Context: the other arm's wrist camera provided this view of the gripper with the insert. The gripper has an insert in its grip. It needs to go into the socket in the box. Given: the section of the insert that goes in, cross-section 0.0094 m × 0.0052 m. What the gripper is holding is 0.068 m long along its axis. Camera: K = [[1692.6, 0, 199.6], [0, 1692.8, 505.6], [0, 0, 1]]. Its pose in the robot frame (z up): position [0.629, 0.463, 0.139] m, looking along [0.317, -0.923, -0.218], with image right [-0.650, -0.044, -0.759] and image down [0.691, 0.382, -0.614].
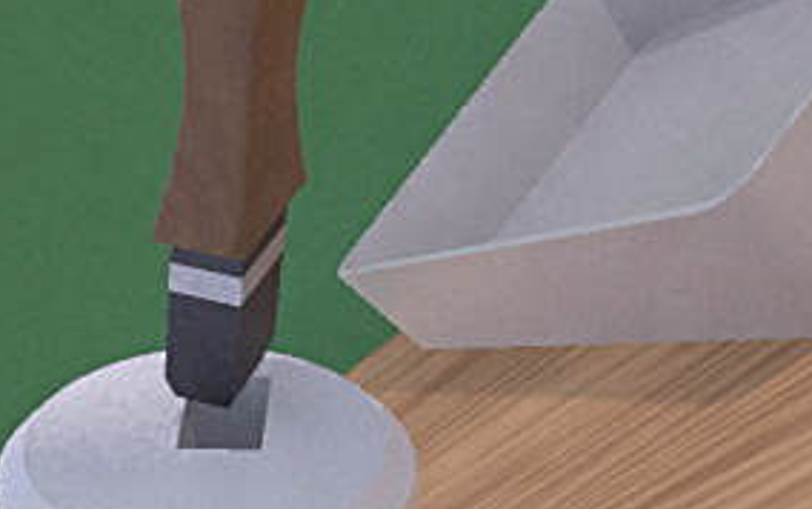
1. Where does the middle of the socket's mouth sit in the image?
(225, 411)
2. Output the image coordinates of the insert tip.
(219, 378)
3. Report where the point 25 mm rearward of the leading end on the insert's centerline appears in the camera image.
(243, 52)
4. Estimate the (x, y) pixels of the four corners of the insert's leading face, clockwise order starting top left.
(210, 349), (261, 361), (228, 409), (175, 396)
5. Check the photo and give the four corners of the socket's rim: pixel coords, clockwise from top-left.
(192, 374), (272, 376), (261, 450), (175, 448)
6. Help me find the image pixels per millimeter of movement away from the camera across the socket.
7.2
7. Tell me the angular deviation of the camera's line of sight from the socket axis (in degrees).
58°
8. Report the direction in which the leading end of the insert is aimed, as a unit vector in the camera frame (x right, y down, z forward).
[-0.06, 0.81, 0.58]
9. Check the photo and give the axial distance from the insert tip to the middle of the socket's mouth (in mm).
1.1 mm
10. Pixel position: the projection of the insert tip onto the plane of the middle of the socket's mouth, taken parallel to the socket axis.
(219, 391)
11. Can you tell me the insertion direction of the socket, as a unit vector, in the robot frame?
[0.72, -0.21, -0.66]
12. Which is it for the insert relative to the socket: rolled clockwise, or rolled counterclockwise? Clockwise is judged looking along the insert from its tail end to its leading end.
clockwise
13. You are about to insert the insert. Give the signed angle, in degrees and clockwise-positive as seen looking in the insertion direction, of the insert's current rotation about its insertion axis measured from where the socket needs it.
+14°
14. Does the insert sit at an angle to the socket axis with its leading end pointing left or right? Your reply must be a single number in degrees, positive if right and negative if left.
-6
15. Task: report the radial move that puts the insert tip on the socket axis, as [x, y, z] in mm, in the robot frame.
[0.1, 2.8, -0.8]
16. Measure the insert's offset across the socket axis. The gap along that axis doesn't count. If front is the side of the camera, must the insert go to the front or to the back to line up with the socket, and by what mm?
To the front, 2.9 mm.
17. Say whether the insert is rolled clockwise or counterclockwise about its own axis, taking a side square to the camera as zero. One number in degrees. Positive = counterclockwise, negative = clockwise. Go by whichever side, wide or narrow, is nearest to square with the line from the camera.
-18
